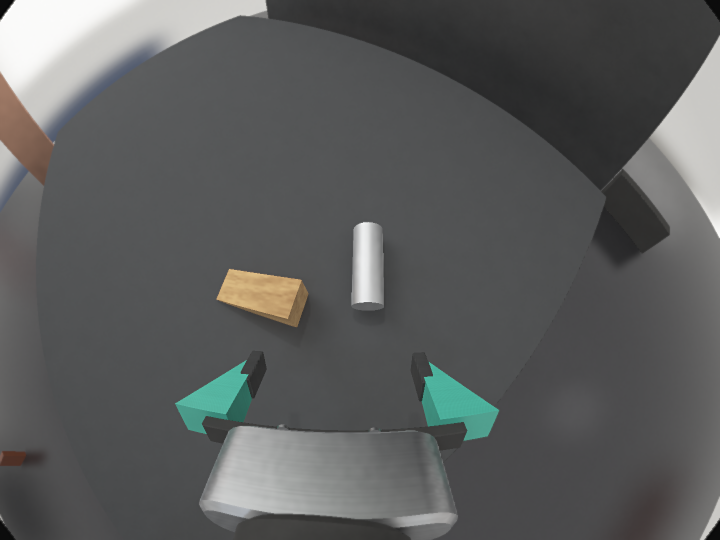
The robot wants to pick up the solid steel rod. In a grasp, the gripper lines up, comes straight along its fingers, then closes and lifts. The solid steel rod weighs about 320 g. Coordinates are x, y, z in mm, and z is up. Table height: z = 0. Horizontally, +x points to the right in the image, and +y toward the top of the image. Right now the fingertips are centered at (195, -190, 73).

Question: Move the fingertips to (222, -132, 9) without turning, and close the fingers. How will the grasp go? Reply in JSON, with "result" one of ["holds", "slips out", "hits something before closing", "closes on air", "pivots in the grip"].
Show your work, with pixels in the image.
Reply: Open fingertips: (325, 298) and (423, 297)
Their height above the table: 9 mm
Way in: clear.
The fingers overlap it by 20 mm from their tips.
Width at the pads: 26 mm
Once gripped, the pads press on it head-on.
Weight: about 320 g
Center of mass: (368, 266)
The pads can hold that.
Answer: {"result": "holds"}

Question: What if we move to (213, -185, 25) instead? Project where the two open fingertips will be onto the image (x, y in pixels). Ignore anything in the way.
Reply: (308, 359) and (420, 358)

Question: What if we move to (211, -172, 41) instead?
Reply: (303, 339) and (423, 338)

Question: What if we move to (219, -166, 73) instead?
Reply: (306, 321) and (446, 320)

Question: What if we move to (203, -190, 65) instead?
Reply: (281, 362) and (420, 362)

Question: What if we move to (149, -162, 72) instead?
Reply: (205, 311) and (330, 315)

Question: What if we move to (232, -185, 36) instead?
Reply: (333, 359) and (449, 355)

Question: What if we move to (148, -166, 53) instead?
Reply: (215, 323) and (331, 328)
